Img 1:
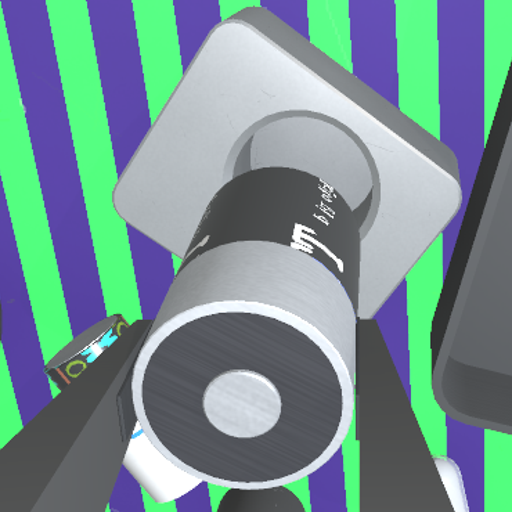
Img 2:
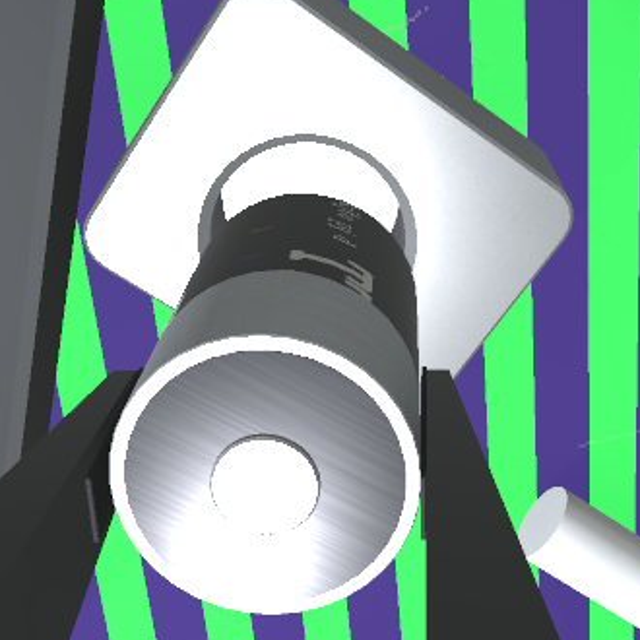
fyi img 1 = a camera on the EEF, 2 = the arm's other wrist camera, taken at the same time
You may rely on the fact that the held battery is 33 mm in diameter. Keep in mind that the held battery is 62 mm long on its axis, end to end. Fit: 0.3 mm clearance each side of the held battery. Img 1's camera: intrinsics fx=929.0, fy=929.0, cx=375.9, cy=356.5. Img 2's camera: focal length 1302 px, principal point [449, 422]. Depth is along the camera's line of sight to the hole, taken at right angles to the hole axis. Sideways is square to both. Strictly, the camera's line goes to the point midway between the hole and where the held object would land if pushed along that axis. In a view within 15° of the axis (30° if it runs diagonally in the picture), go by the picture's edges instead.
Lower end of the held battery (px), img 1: [280, 244]
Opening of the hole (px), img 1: [301, 190]
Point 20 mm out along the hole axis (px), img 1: [290, 216]
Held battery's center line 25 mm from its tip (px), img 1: [267, 296]
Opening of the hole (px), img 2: [308, 242]
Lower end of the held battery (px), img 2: [306, 301]
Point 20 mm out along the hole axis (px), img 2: [305, 283]
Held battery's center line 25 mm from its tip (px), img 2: [292, 361]
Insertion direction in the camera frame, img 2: [-0.08, -0.45, 0.89]
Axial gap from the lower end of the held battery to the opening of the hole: 33 mm
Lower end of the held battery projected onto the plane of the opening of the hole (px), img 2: [310, 232]
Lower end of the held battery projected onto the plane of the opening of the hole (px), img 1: [299, 197]
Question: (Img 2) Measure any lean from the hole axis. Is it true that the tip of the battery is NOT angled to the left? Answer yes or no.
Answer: yes
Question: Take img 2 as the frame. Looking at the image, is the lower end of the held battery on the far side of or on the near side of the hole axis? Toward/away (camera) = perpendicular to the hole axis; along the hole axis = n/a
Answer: Near side
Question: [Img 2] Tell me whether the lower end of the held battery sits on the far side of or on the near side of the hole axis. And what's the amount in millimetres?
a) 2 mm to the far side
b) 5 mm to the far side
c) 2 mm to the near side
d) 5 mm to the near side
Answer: c
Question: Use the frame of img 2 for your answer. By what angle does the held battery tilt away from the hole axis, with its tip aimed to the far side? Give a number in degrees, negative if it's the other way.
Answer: 3
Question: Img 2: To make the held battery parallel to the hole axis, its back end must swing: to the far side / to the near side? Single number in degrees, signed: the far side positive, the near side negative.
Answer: 3
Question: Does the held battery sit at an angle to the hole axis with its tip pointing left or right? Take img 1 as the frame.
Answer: Left
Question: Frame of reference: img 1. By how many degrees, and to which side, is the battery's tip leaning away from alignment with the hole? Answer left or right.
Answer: 4 degrees, left
